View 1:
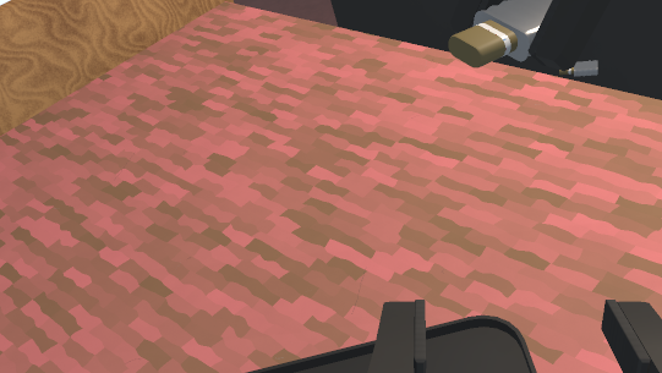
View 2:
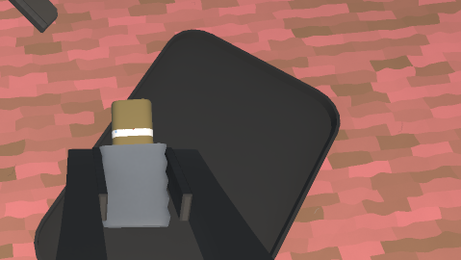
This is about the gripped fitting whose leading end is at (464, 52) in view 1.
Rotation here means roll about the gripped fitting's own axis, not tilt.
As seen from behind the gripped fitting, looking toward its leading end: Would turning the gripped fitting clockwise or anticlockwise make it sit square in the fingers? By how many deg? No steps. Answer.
clockwise, 11 deg
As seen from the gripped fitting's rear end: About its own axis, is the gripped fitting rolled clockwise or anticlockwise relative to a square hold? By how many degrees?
anticlockwise, 11 deg
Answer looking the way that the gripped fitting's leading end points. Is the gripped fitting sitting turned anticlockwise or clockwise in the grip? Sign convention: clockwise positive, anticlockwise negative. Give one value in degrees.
-11
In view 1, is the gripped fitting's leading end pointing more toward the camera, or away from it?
toward
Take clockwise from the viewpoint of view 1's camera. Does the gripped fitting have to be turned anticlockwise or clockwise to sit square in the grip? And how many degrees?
anticlockwise, 11 deg
